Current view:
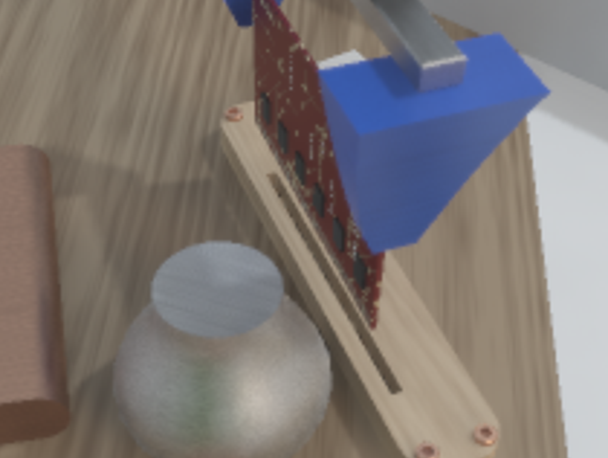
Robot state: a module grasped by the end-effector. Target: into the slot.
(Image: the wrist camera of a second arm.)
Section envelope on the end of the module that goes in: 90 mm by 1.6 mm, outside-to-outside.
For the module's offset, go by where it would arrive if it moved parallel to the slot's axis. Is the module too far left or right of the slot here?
left
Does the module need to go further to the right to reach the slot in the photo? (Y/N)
Y
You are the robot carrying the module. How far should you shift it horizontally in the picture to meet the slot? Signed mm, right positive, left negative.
+6.0 mm
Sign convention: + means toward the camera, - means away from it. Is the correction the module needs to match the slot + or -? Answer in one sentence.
The correction is +.
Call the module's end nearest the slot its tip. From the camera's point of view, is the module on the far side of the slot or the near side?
The far side
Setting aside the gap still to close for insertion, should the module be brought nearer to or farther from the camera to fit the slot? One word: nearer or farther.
nearer
